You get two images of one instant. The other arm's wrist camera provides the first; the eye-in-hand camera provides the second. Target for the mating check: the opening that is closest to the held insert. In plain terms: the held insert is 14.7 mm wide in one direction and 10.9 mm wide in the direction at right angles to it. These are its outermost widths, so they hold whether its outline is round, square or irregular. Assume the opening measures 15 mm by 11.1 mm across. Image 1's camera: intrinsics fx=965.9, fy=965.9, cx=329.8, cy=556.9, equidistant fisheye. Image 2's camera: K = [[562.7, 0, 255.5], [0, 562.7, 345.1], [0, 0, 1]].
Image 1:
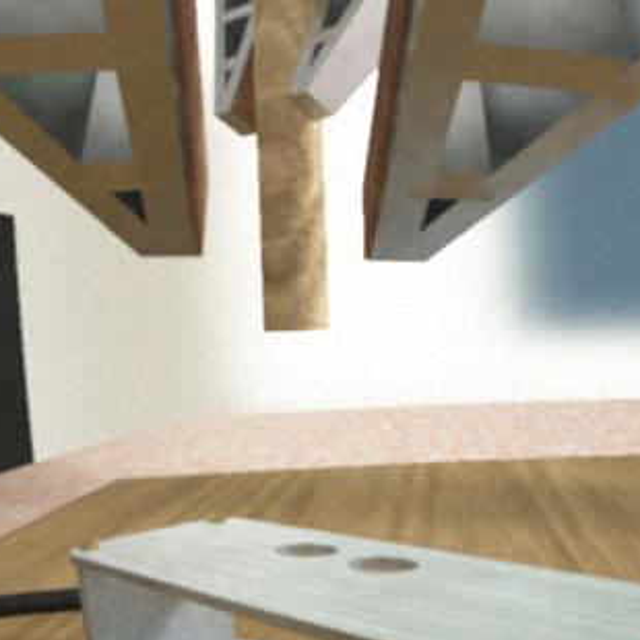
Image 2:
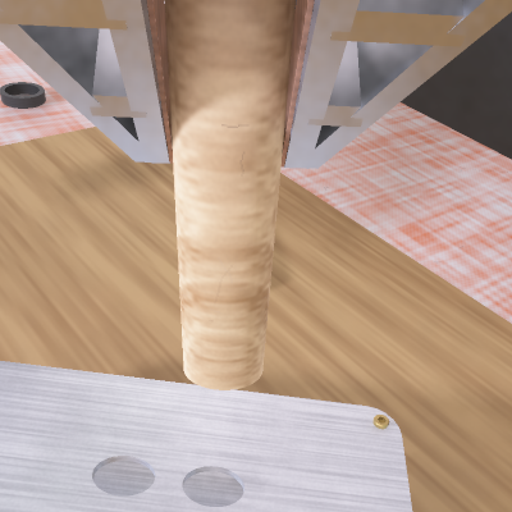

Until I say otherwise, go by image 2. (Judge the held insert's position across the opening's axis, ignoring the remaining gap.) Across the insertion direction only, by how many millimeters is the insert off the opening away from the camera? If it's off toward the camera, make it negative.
-1 mm
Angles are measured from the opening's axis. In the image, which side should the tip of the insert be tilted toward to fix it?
Left
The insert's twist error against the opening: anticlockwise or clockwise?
The twist error is anticlockwise.
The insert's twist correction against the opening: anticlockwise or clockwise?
The twist correction is clockwise.
